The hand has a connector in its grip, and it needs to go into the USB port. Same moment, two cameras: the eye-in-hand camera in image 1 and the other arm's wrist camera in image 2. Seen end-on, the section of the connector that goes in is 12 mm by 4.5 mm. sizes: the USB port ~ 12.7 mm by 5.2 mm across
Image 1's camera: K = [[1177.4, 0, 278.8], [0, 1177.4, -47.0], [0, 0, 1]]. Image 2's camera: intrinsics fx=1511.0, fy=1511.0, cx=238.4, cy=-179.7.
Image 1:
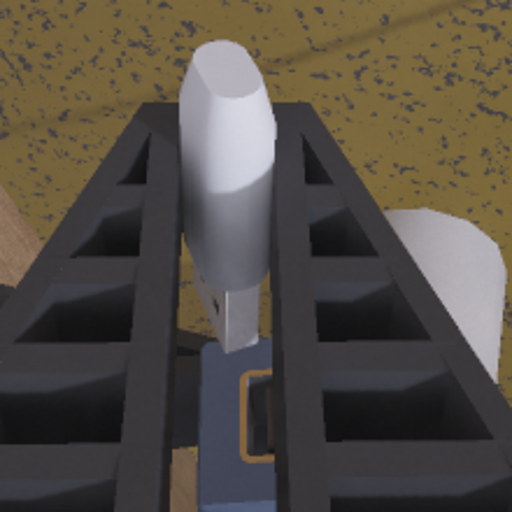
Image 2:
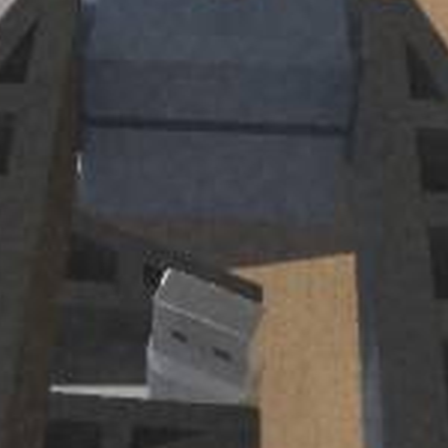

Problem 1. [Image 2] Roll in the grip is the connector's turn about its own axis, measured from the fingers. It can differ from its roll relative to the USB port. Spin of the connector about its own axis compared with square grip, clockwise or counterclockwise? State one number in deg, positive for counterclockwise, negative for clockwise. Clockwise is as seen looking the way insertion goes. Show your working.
Across its leading end, its midline runs from (160, 282) to (259, 323)
Square in the fingers, that would run from (155, 300) to (263, 305)
So it's rolled about 21° counterclockwise
Answer: 21
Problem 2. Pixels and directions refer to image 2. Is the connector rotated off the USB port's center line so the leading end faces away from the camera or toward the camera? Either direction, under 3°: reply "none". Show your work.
Leading end at (209, 302)
20 mm back along its center line: (204, 387)
If it were straight, that would be at (205, 404)
The difference has a component of 16.3 px away from the camera
At about 7.56 px/mm, that's 16.3 / 7.56 = 2.2 mm
Its back end leans asin(2.2 / 20) = 6° that way, so its leading end points toward the camera
Answer: Toward
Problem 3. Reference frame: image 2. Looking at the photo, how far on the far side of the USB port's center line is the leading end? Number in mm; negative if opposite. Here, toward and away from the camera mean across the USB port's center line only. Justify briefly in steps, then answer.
Image 2: leading end at (209, 302), USB port at (215, 147)
Image 1: leading end at (224, 313), USB port at (265, 414)
Let g be the gap along the axis, d the offset away from image 2's camera, and s the offset to the right in image 2
s ≈ 0.0 mm
In image 2 it looks 16.9 mm out along the axis: 0.65 g - 0.76 d = 16.9
In image 1 it looks -3.4 mm across the axis (right is positive): 1.0 d + 0.1 s = -3.4
Solving: g = 22.0 mm, d = -3.4 mm
Answer: -3.4
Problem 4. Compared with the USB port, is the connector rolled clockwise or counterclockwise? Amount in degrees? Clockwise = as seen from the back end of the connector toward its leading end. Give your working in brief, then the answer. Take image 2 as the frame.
Across its leading end, its midline runs from (160, 282) to (259, 323)
Matched to the USB port, that would run from (155, 300) to (263, 305)
So it's rolled about 21° counterclockwise
Answer: Counterclockwise, 21°
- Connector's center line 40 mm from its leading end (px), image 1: (227, 76)
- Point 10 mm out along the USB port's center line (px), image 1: (258, 369)
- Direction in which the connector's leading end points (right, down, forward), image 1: [-0.03, 0.82, 0.57]
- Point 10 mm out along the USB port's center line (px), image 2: (213, 208)
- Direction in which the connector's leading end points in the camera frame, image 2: [0.04, -0.73, -0.68]
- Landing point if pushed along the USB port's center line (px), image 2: (214, 172)
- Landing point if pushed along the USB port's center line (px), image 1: (240, 415)
